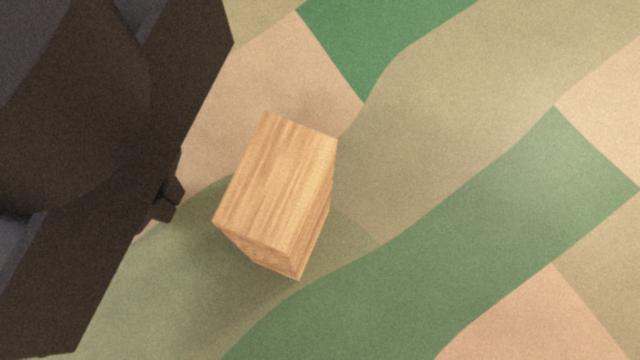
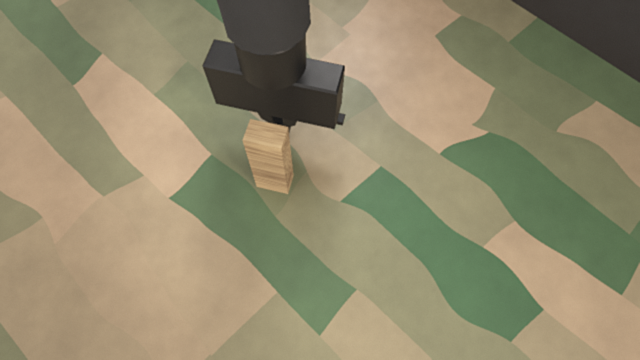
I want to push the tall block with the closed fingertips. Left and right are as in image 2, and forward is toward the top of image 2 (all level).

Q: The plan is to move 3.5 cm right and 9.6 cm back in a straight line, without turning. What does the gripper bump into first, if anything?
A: The tall block
